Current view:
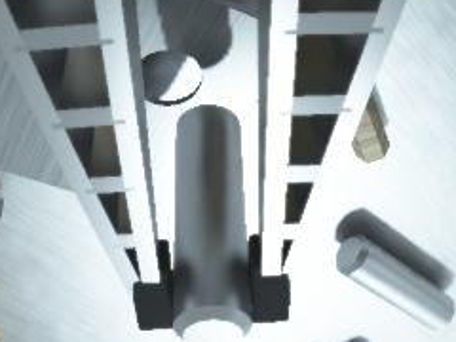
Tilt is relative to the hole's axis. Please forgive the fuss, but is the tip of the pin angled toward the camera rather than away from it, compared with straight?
Yes
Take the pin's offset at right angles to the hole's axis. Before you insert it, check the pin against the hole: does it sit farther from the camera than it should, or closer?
Farther
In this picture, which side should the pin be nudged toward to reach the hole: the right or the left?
It should be nudged toward the left.
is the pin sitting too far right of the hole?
yes
